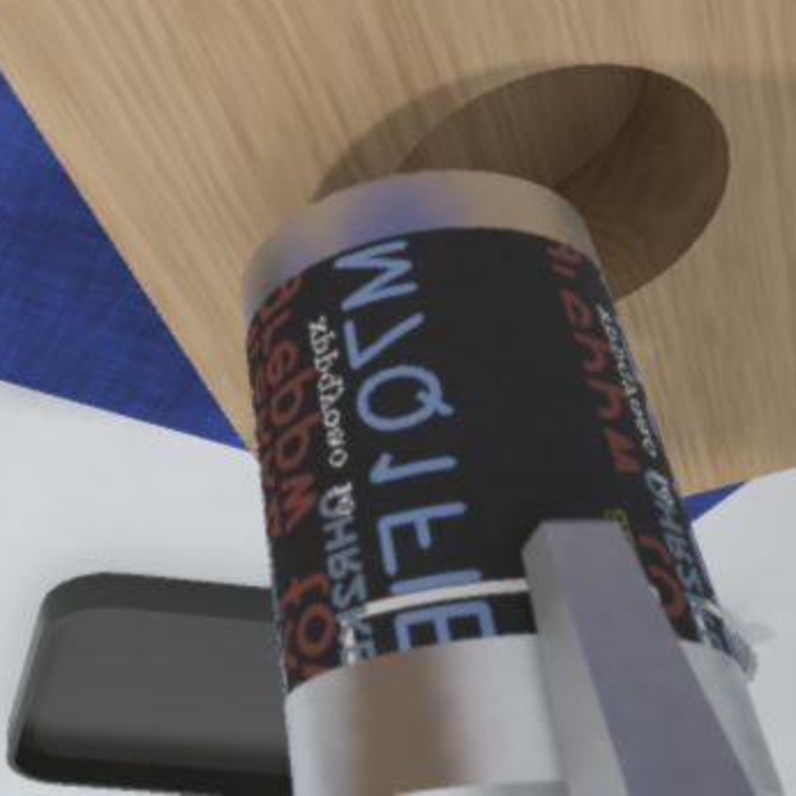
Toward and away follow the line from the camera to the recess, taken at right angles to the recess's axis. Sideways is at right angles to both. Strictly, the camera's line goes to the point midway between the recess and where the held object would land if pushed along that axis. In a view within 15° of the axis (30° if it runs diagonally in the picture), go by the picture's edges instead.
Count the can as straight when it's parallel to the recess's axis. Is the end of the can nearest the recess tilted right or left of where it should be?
right

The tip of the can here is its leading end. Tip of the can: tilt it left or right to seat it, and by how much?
Left by 6°

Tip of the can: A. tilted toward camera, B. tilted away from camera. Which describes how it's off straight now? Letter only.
A

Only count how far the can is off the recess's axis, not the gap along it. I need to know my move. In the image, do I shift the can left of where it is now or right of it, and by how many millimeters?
Right of it, 19.1 mm

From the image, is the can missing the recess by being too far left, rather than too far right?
Yes
